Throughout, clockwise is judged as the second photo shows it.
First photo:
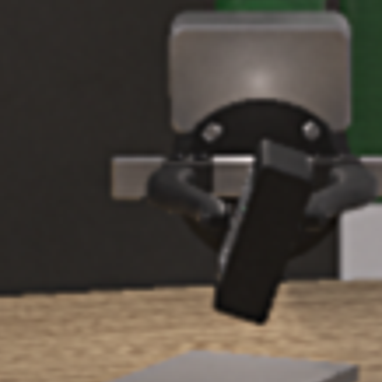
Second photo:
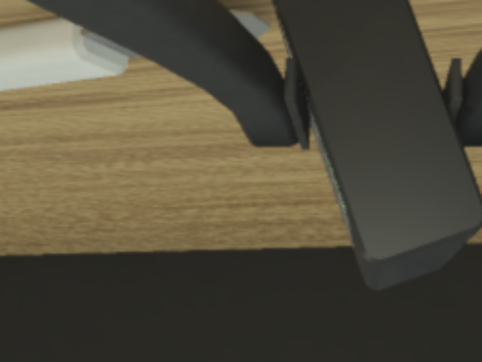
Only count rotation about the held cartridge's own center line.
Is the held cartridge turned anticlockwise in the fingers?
Yes
